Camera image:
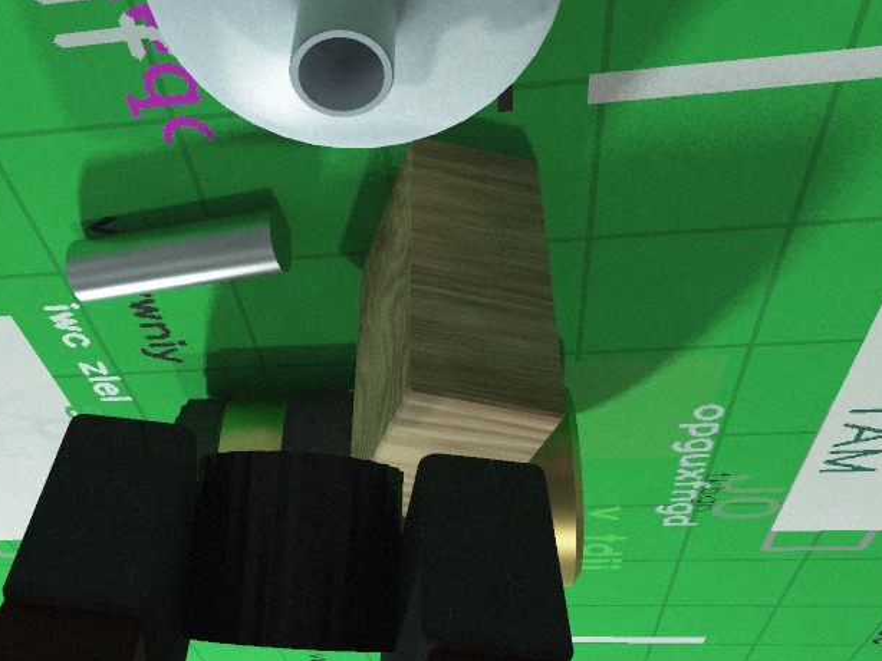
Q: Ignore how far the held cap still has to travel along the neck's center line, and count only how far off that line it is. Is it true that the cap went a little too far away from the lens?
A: Yes

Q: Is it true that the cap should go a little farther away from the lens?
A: No

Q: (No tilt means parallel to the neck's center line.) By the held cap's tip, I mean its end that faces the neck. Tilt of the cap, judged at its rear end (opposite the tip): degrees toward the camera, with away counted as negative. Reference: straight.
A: -21.8°
